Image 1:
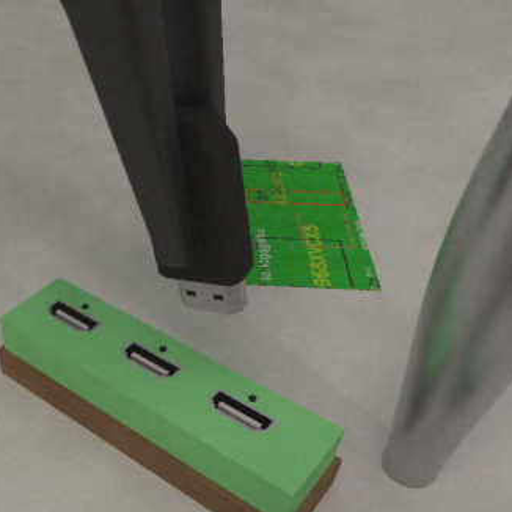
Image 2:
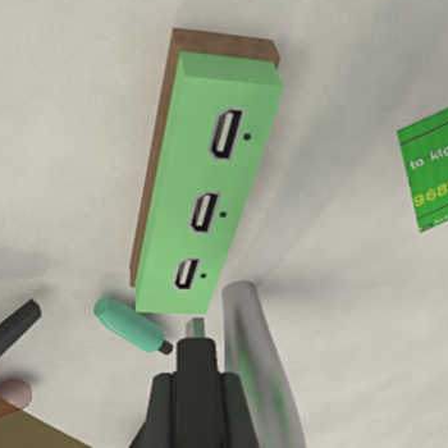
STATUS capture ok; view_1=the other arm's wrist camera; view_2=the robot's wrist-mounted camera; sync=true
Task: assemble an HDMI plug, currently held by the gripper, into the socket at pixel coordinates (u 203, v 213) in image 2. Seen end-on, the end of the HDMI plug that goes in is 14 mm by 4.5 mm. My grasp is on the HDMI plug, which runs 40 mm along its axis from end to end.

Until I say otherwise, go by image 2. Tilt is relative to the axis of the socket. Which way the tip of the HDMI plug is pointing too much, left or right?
It points too much to the right.
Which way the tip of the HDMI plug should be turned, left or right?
It should be turned to the left.
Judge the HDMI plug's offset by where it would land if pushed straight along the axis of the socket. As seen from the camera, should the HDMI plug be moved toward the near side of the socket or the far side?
near
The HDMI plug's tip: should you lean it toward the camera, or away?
toward
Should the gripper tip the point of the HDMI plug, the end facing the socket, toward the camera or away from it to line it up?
Toward the camera
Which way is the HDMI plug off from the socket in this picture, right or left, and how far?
Left, 6.5 mm
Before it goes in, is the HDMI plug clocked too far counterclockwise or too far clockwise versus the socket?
counterclockwise
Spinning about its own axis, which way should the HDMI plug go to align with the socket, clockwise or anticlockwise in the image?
It should go clockwise.
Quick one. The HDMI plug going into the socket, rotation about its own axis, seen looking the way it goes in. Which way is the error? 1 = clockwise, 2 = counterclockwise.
2
